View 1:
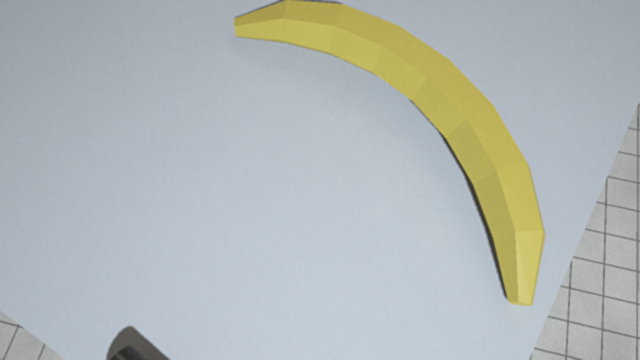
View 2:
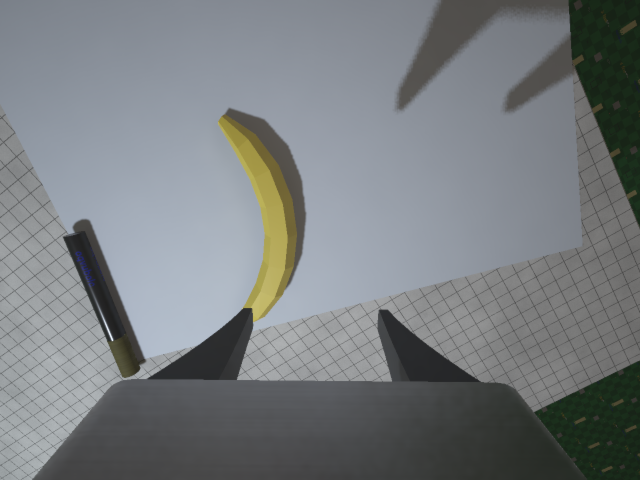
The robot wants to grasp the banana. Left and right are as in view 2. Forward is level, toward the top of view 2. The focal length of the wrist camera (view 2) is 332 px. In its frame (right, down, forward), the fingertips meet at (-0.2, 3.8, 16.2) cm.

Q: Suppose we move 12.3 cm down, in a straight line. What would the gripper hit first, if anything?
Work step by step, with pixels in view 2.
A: Path of the gripper's tip: (315, 318) to (316, 243)
Height above the table: 13.4 cm to 1.1 cm
After 11.1 cm, a finger hits the banana at (278, 242).
Answer: The banana

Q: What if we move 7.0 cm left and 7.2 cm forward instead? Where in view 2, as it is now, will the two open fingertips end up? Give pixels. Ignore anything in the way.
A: (77, 165) and (222, 168)

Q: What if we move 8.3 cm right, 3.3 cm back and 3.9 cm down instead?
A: (399, 332) and (495, 333)

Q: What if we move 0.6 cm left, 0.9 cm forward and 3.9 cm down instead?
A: (254, 269) and (357, 270)

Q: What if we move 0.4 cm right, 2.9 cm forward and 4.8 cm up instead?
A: (232, 314) and (419, 316)
